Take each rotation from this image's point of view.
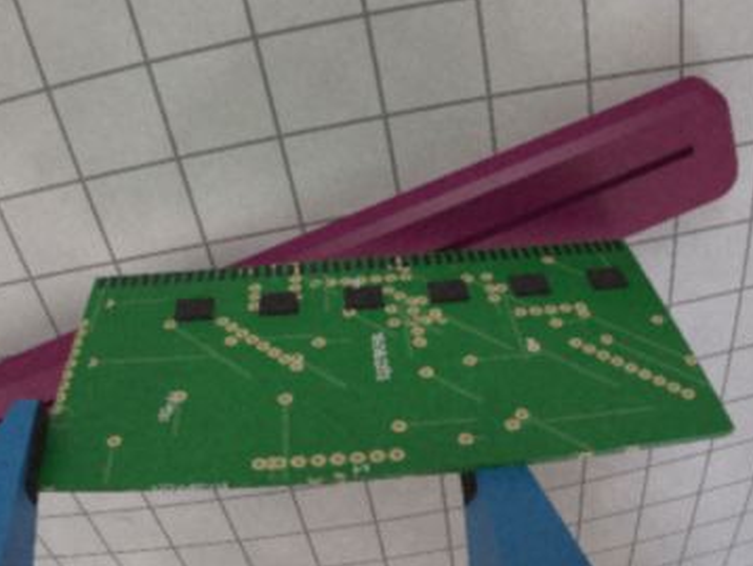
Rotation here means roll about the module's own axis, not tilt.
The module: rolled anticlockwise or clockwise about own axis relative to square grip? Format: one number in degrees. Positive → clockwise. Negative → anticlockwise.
-7
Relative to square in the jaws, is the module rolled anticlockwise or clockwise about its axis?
anticlockwise
